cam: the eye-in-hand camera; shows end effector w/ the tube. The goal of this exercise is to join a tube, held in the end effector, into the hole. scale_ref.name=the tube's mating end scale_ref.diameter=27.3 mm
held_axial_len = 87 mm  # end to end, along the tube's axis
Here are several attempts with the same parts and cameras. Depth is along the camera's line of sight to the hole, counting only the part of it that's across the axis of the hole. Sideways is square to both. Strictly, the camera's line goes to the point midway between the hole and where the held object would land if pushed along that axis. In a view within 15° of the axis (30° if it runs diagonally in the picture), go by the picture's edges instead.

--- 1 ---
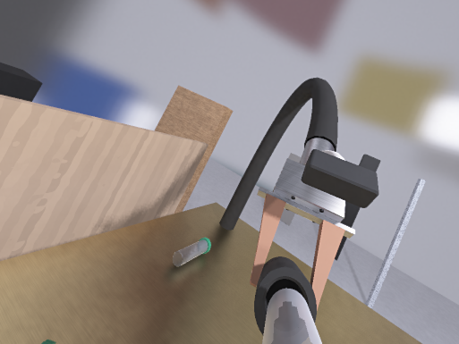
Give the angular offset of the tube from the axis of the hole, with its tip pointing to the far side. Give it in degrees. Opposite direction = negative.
2

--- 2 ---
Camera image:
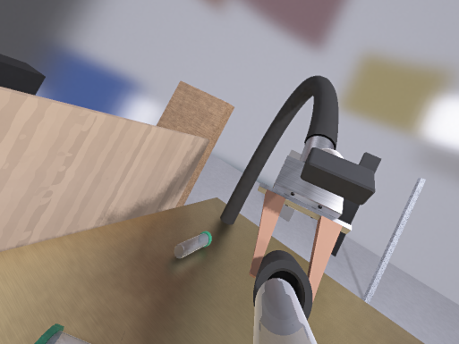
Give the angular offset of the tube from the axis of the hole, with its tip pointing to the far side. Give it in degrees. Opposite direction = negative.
-3
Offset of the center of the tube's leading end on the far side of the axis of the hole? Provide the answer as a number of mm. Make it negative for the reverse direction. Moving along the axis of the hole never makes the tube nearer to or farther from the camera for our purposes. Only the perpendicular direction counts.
-3.3

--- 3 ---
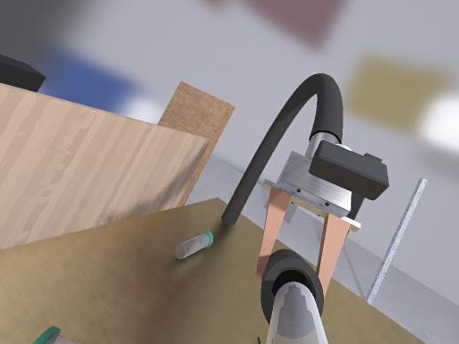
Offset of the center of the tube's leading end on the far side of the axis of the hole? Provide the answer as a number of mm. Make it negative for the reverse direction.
2.6

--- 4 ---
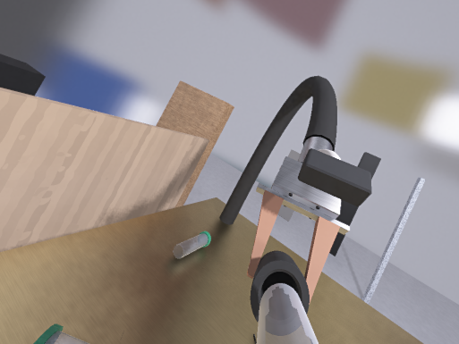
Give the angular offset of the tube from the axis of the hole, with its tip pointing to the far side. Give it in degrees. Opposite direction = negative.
0

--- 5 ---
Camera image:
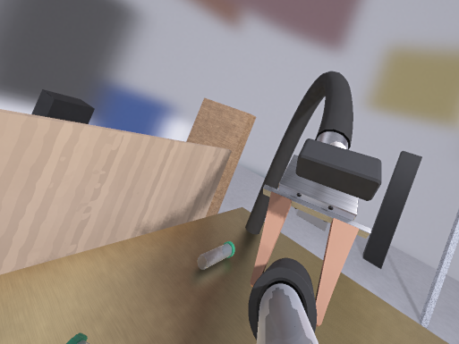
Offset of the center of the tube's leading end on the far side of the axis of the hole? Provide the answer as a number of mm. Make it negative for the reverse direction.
-0.3

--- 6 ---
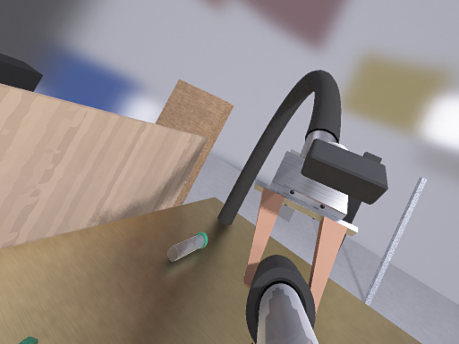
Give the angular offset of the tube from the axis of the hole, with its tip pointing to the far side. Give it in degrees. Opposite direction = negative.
0
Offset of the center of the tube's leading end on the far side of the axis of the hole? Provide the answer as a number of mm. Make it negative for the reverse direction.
0.0

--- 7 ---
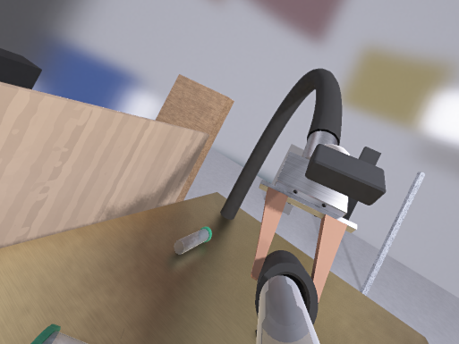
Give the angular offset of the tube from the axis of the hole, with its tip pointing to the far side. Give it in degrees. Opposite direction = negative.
-2
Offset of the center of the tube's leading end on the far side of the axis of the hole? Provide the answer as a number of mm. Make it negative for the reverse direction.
-5.8

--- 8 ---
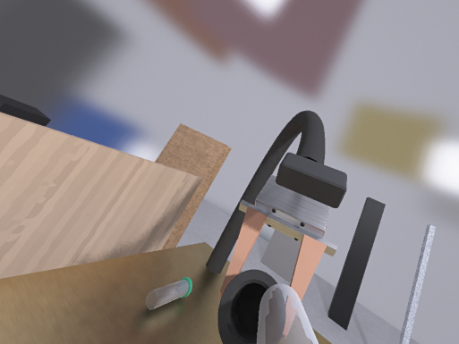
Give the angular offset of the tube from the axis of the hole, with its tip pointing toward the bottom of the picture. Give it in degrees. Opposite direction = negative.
-13
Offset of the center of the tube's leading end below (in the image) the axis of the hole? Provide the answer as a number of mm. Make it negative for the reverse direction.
-1.2
